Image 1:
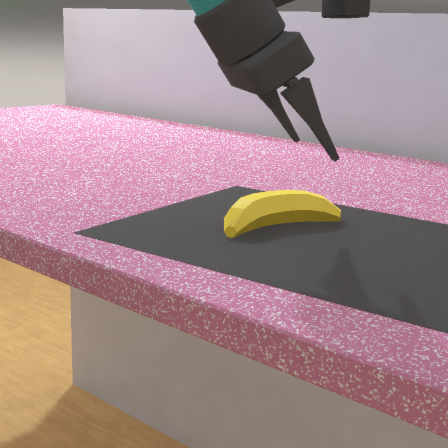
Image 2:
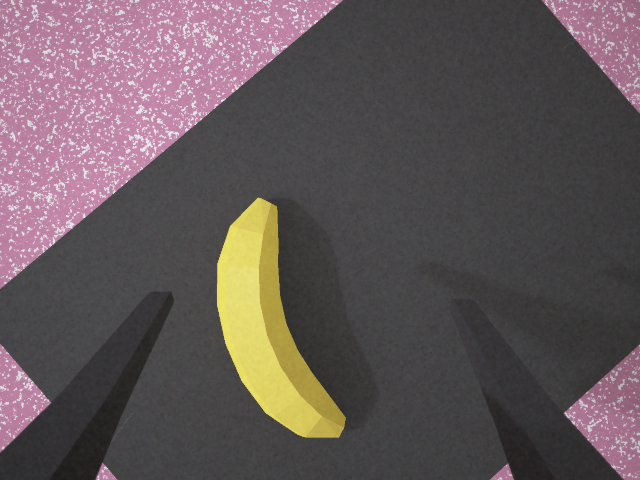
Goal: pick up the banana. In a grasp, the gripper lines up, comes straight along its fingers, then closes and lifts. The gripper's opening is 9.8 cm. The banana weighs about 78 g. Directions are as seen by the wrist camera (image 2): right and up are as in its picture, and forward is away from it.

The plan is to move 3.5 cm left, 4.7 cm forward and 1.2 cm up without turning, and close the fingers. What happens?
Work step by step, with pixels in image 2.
Open fingertips: (143, 255) and (342, 260)
Their height above the table: 3.1 cm
Way in: clear.
Between the pads: nothing. They close 0.2 cm to the side of it.
Answer: The fingers miss it, and close on air.
